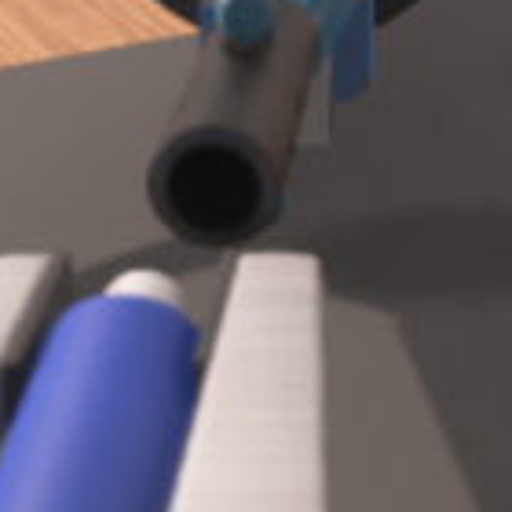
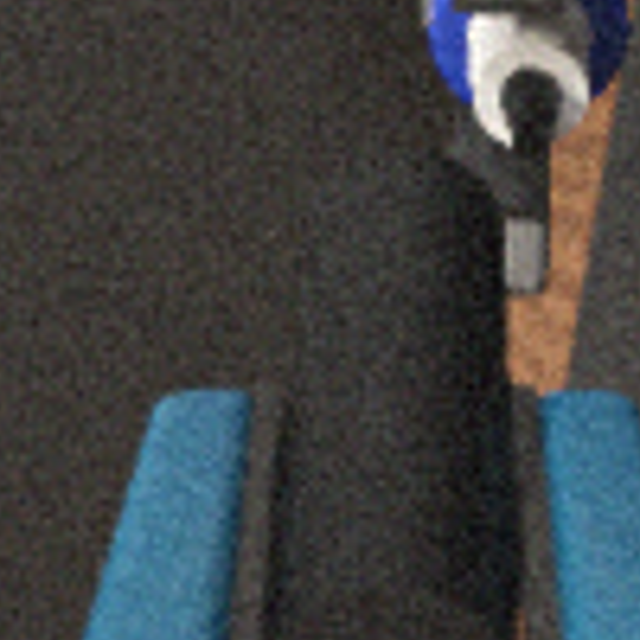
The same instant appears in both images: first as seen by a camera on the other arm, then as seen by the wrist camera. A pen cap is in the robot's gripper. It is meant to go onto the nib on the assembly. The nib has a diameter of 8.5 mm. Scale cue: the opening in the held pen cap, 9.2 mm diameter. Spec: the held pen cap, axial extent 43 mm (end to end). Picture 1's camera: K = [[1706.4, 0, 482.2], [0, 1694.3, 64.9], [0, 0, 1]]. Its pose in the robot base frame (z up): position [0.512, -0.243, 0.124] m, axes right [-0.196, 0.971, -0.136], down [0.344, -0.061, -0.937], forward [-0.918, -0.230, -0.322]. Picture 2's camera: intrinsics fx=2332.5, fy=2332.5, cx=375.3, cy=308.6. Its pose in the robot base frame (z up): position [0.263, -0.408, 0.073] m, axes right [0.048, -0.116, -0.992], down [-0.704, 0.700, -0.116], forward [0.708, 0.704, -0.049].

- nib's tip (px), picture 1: (155, 277)
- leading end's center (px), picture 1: (213, 188)
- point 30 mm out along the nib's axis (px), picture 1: (195, 151)
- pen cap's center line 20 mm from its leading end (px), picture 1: (240, 112)
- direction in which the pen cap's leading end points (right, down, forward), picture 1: [0.01, 0.33, -0.94]
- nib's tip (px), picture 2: (531, 139)
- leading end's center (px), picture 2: (406, 232)
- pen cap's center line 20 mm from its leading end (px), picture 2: (400, 412)
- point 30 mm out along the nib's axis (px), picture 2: (535, 397)
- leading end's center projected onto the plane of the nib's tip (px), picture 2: (407, 212)
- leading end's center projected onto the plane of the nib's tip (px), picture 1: (210, 200)

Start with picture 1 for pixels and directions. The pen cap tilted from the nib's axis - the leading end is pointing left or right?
left

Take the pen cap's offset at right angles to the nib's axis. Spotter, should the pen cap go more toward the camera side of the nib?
No

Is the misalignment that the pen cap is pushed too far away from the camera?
No

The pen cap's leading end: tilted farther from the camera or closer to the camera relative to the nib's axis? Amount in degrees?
1 degree closer

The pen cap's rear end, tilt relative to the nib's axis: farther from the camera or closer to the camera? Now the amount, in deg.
1 degree farther
